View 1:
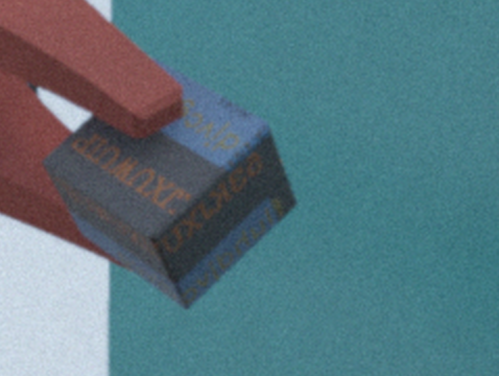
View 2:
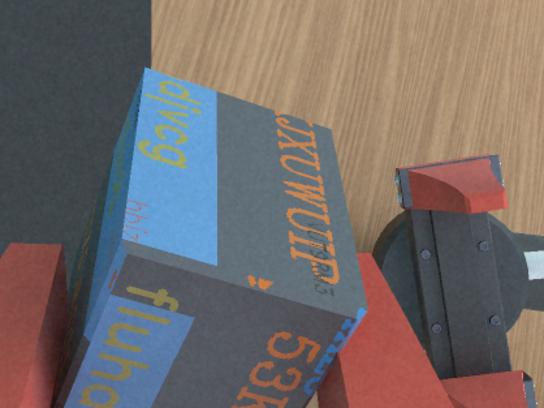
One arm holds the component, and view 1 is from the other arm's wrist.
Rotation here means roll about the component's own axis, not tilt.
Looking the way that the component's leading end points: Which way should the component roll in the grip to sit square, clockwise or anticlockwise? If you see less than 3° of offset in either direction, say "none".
Anticlockwise
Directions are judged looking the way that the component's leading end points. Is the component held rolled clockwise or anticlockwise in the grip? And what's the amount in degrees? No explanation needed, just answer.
Clockwise, 18°
